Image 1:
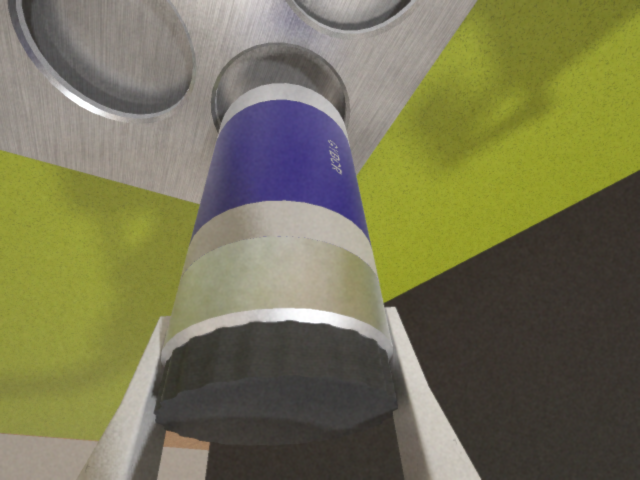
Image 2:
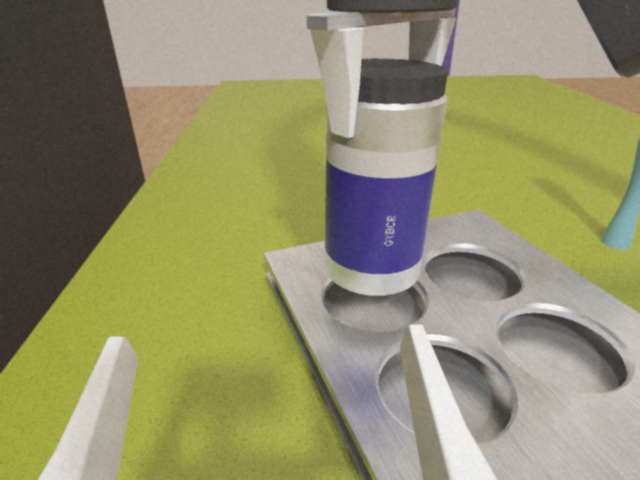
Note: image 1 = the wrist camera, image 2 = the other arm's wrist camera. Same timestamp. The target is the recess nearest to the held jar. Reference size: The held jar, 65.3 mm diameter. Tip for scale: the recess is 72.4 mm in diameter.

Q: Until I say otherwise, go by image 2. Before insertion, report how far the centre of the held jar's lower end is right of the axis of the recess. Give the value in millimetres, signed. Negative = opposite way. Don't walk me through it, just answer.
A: -3.1
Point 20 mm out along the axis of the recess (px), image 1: [281, 137]
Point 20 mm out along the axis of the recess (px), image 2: [375, 271]
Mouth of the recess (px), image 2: [374, 294]
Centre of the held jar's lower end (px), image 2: [371, 267]

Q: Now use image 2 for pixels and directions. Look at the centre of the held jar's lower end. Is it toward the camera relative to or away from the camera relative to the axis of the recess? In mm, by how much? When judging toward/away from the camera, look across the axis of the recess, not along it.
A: 0.6 mm away

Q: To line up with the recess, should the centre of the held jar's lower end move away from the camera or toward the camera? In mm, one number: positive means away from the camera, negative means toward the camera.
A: -0.6
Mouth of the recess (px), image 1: [282, 117]
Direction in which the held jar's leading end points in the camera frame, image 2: [-0.01, 0.86, 0.52]
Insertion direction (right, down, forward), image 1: [-0.07, -0.75, 0.65]
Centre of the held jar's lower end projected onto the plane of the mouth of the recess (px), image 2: [369, 293]
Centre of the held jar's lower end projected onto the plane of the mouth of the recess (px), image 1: [284, 122]
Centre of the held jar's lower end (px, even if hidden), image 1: [284, 144]
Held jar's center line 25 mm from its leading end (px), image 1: [284, 174]

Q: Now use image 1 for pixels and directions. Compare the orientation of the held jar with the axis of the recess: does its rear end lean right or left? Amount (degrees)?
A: 0°
